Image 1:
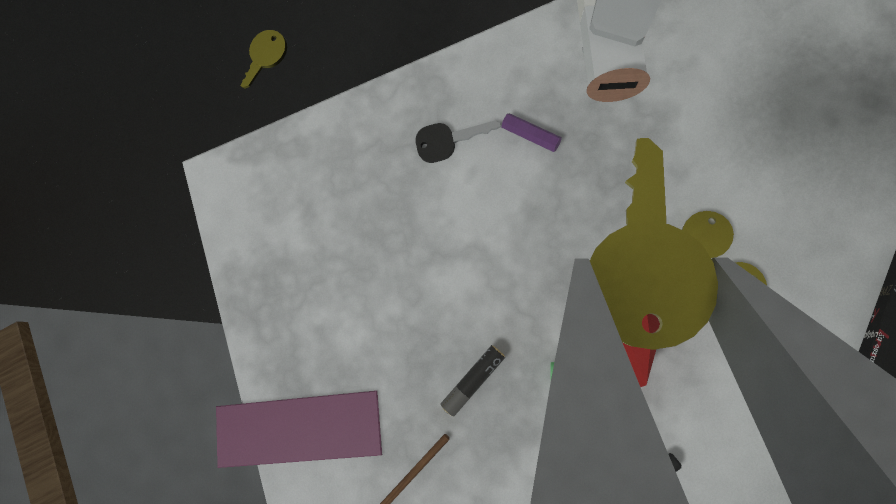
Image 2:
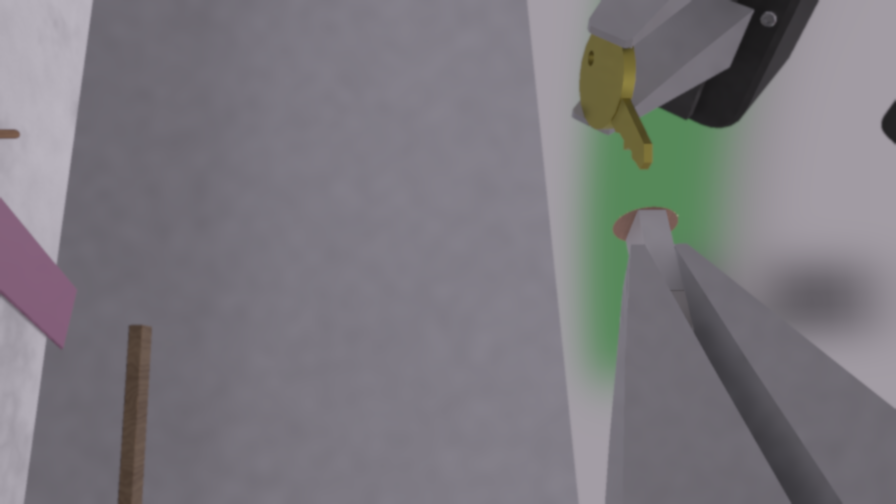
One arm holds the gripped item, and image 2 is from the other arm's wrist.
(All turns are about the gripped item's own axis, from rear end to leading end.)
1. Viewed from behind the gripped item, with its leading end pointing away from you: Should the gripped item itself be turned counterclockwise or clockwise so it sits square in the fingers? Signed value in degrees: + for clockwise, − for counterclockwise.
9

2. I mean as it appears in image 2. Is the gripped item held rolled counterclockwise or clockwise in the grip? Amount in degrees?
9° clockwise

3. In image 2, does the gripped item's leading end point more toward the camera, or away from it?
toward
